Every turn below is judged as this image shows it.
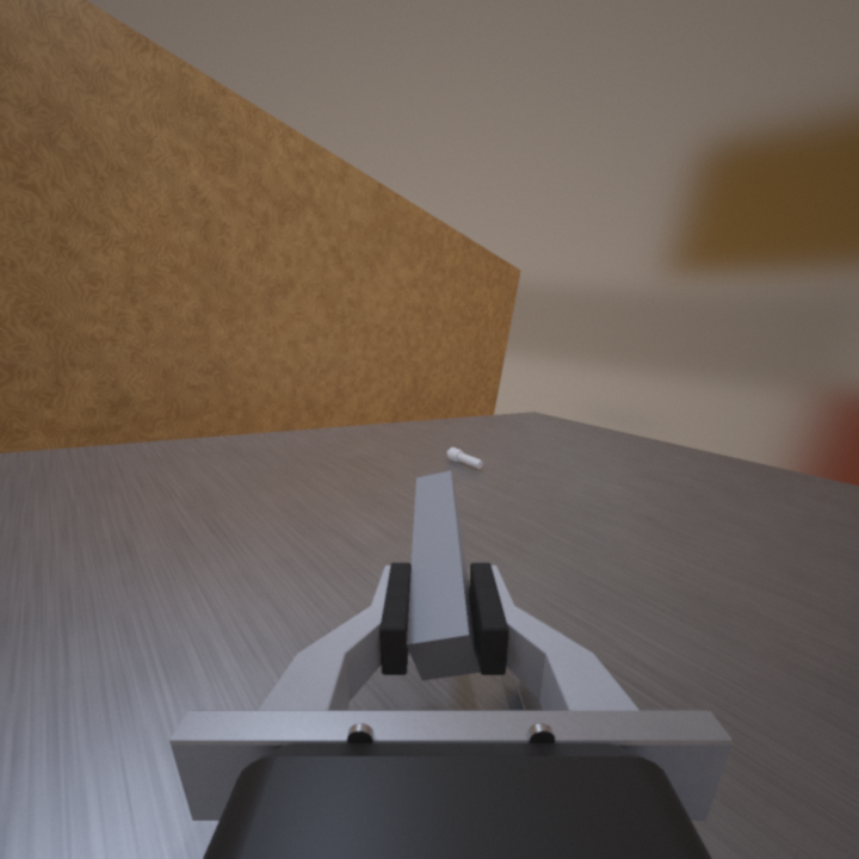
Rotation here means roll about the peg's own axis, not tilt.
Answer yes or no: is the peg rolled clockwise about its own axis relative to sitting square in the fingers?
no
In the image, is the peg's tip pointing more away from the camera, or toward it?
away
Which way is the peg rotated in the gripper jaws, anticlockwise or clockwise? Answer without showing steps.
anticlockwise
